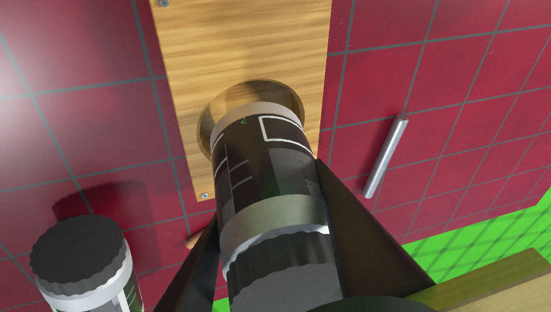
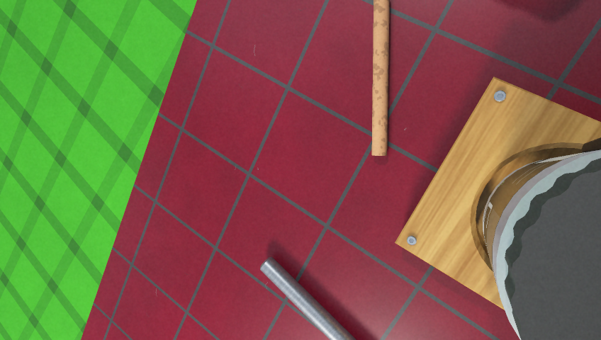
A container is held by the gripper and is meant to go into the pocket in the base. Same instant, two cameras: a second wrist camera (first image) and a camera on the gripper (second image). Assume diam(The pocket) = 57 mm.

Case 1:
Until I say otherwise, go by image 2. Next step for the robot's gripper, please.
Swing the container's back end 7° toward the bottom of the picture, pivoting on its leading end. Then slide it straight in.
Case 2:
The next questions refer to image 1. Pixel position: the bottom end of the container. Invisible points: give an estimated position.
[256, 138]
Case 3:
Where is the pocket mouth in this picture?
[252, 129]
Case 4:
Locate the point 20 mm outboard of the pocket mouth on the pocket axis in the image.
[263, 151]
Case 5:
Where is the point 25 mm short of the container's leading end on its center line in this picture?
[264, 171]
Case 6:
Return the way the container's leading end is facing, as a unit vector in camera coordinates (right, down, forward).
[-0.20, -0.69, 0.70]
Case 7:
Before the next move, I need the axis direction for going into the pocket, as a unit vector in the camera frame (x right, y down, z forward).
[-0.31, -0.63, 0.72]
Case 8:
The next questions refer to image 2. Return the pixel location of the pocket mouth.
[560, 224]
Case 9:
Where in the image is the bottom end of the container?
[559, 227]
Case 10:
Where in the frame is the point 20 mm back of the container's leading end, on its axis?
[573, 236]
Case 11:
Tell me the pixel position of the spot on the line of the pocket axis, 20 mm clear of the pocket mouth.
[573, 240]
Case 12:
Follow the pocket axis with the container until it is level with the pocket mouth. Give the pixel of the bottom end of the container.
[555, 223]
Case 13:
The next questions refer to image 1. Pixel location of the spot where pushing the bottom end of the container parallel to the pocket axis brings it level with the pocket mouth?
[253, 131]
